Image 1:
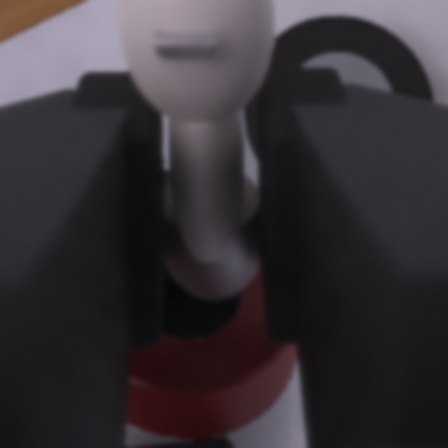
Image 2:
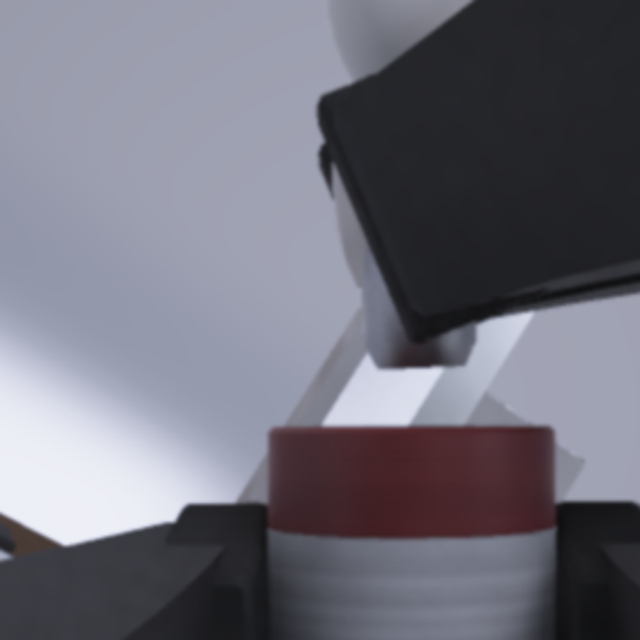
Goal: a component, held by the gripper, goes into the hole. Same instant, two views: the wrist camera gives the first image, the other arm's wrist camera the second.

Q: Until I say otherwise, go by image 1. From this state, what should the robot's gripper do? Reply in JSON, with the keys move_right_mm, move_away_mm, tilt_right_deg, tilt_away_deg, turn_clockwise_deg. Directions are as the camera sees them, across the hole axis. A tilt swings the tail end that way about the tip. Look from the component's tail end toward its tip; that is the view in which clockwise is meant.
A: {"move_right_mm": -2.5, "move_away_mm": 1.0, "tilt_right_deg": 3, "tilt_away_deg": -3, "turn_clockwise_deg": 0}
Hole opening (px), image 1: [189, 294]
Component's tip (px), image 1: [215, 271]
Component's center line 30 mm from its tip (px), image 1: [195, 10]
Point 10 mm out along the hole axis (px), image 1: [187, 224]
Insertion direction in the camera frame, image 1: [0.00, 0.80, 0.60]
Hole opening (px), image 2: [411, 426]
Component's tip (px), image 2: [421, 368]
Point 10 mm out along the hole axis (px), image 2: [411, 293]
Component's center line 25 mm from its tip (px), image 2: [407, 41]
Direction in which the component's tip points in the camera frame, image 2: [0.04, 1.00, 0.04]
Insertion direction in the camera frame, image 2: [0.00, 1.00, -0.01]
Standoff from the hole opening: 4 mm
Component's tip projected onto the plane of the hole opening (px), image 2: [421, 425]
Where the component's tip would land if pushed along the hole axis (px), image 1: [215, 301]
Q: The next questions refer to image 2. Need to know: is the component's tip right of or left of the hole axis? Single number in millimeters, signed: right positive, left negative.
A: 1
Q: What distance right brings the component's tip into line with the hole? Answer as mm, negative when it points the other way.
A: -1
